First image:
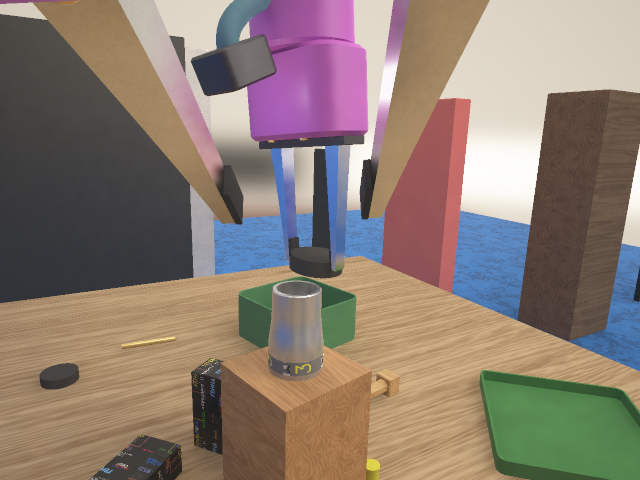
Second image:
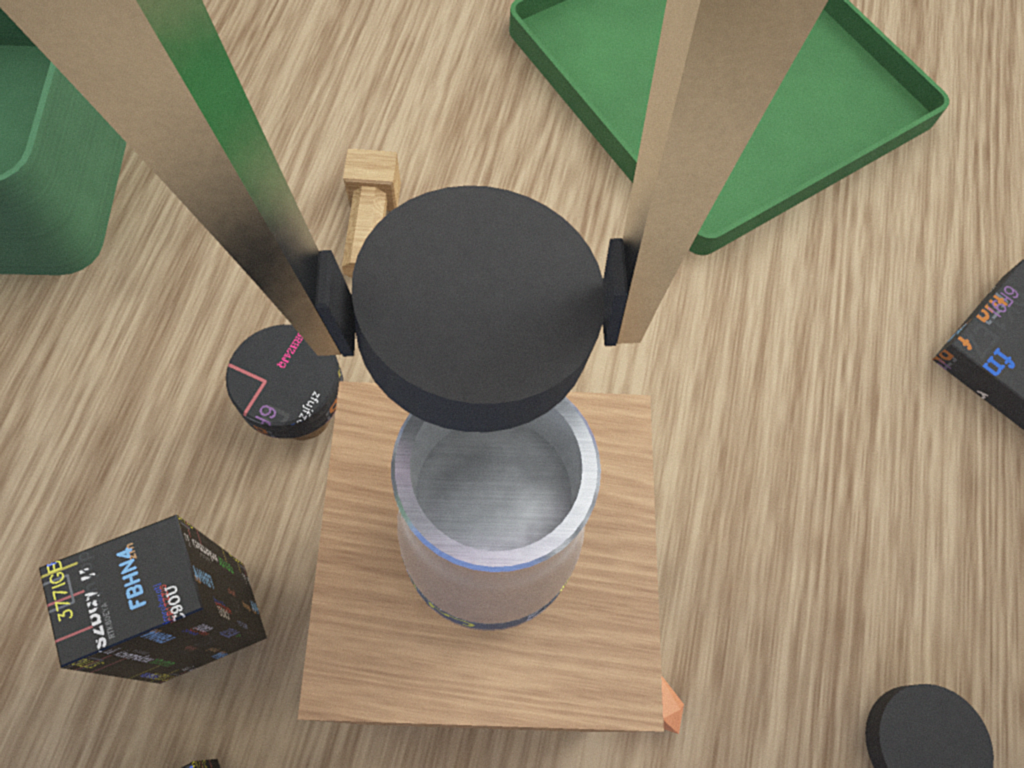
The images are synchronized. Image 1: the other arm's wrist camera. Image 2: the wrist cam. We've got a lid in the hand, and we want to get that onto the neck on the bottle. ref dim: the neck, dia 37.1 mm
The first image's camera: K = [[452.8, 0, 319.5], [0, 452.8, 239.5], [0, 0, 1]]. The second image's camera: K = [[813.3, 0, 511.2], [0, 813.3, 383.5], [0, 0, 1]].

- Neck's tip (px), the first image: (296, 288)
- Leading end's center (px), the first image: (315, 269)
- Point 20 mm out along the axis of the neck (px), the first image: (297, 262)
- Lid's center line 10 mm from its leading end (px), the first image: (317, 256)
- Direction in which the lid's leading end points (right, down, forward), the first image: [-0.11, 0.96, 0.26]
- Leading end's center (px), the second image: (474, 323)
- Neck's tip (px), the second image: (496, 464)
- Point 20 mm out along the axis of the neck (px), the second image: (500, 425)
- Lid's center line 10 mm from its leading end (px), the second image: (479, 293)
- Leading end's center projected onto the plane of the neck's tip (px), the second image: (474, 347)
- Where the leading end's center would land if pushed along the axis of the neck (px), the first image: (315, 280)

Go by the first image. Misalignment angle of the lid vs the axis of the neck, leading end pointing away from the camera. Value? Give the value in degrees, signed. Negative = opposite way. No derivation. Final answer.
1.8

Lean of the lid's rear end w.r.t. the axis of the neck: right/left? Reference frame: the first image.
Right

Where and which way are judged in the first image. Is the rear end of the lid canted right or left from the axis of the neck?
Right

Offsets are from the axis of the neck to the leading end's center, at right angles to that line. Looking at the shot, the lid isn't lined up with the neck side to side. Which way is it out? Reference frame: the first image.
Right

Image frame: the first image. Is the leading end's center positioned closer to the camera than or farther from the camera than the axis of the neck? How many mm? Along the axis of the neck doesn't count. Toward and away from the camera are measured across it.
Farther, 19 mm

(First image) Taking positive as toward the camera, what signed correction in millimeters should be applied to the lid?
+19 mm
